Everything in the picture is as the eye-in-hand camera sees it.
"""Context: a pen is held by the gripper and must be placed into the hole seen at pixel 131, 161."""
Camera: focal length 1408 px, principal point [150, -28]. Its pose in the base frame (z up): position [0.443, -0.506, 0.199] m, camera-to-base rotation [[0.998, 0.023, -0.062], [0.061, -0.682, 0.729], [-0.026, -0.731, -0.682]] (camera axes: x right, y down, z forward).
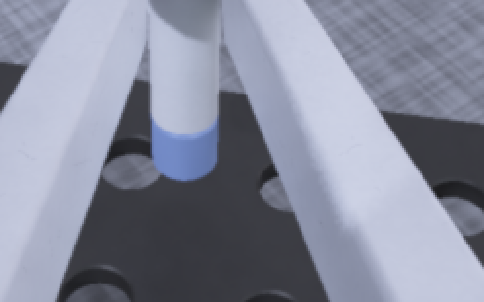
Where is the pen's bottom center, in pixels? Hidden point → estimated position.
[184, 160]

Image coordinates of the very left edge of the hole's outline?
[98, 163]

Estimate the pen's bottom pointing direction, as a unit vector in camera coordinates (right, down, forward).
[0.02, 0.74, 0.67]

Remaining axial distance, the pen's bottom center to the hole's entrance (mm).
9.1 mm

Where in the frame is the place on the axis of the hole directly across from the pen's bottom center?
[129, 120]

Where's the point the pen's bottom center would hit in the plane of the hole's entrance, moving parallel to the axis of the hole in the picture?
[185, 201]

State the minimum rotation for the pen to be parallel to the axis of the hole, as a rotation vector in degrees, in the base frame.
[1, 0, 0]

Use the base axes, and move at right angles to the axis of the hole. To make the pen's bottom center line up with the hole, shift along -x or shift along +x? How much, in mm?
-x, 8.1 mm

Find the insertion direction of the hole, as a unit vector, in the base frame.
[0.00, 0.00, -1.00]

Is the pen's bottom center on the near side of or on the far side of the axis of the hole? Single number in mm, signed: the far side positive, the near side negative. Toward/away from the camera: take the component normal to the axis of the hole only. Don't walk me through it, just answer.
-7.6

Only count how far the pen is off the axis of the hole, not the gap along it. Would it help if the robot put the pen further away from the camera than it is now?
Yes

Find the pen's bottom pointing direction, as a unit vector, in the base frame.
[-0.01, -0.01, -1.00]

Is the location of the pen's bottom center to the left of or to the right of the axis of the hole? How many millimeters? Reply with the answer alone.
Right, 7.5 mm

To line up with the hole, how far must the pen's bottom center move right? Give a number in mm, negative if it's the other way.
-7.5
